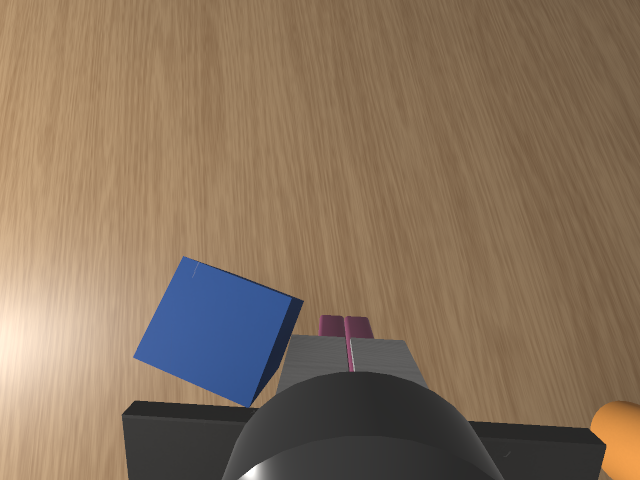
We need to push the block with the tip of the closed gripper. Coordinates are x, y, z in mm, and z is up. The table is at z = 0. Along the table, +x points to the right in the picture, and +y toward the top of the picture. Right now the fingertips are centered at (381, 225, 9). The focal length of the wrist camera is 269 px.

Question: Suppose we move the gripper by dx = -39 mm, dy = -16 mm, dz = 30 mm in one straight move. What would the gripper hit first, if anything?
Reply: The block
